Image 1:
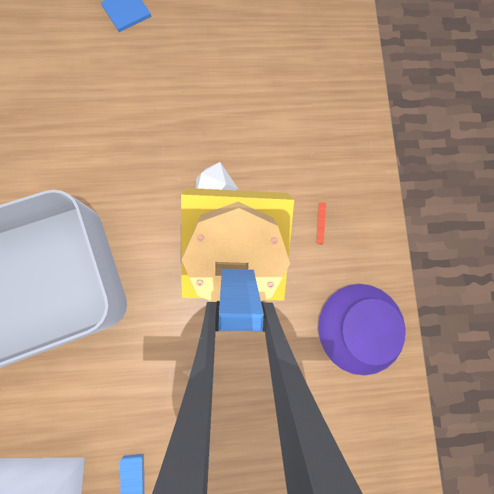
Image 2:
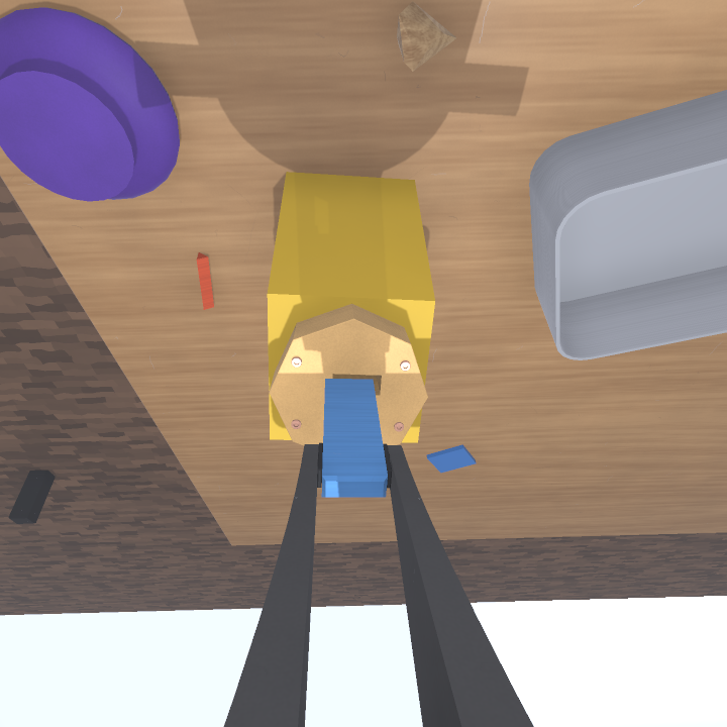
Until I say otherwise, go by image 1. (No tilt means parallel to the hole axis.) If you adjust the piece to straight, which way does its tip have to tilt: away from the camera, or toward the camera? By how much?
Toward the camera, 3 degrees
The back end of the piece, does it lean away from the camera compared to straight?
No
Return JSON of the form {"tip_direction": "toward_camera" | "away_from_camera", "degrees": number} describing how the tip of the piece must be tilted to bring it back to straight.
{"tip_direction": "toward_camera", "degrees": 3}
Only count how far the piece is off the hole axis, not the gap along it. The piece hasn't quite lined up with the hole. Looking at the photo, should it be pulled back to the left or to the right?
It should be pulled back to the left.
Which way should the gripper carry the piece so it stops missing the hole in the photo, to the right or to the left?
It should carry it to the left.
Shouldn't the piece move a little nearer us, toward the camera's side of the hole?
Yes
